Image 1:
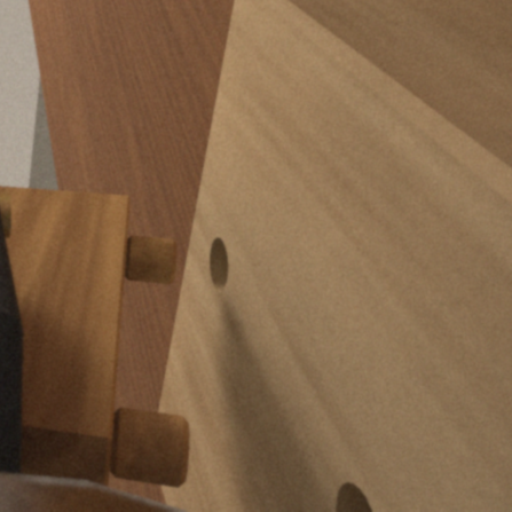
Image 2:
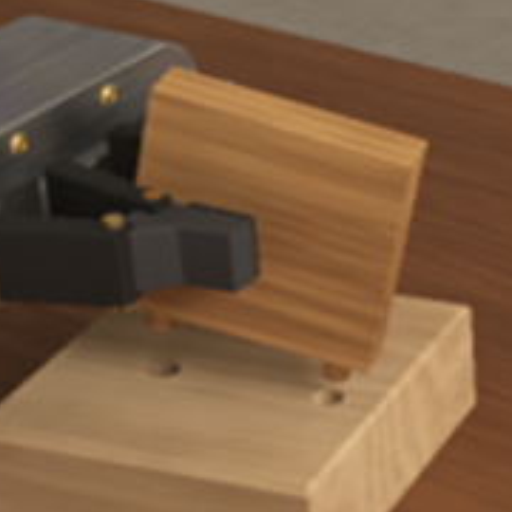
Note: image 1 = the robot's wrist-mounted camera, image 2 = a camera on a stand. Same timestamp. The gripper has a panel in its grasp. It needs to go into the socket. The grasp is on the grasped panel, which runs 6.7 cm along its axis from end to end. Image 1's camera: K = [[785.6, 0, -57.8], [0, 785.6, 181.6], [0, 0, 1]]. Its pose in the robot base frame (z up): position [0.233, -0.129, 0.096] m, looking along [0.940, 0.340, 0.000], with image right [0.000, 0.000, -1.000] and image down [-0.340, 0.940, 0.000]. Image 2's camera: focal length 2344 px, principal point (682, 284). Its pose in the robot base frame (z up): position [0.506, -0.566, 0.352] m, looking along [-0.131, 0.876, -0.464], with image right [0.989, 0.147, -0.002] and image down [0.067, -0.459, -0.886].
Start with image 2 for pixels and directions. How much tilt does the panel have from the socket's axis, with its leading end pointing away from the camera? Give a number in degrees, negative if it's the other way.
5

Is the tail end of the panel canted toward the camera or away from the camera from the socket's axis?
Toward

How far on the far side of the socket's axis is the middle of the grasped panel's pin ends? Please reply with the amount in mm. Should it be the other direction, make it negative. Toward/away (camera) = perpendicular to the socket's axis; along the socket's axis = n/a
-4

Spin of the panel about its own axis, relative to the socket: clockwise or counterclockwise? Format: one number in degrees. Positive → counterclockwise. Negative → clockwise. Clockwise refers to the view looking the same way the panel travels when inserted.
9

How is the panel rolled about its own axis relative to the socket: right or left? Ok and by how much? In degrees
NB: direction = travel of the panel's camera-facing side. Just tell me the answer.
Right, 9°

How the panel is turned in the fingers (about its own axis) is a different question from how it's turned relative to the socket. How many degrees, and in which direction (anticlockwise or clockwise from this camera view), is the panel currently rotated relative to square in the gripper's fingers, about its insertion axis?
17°, anticlockwise

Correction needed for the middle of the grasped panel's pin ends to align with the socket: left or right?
Left

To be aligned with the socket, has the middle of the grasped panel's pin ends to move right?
No

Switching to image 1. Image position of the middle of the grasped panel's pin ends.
(179, 337)

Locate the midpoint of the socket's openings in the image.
(273, 368)

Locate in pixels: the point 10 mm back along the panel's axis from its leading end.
(101, 328)

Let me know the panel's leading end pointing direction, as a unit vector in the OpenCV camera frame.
[0.97, 0.08, -0.23]

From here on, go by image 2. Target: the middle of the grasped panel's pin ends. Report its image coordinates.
(246, 350)

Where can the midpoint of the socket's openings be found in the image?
(245, 383)

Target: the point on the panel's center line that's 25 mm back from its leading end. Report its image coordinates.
(262, 265)

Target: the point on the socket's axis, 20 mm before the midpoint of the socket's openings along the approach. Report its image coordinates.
(238, 314)

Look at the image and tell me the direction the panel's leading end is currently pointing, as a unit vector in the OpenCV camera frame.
[-0.24, 0.85, 0.47]

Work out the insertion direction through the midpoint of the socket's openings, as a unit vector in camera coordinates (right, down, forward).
[0.00, 0.89, 0.46]

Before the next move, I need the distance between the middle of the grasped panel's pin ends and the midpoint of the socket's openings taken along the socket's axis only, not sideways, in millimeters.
12 mm

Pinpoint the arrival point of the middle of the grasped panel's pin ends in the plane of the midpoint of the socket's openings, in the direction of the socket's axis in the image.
(251, 390)

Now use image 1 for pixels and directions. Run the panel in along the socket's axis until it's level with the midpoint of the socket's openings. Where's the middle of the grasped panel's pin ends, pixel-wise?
(269, 337)
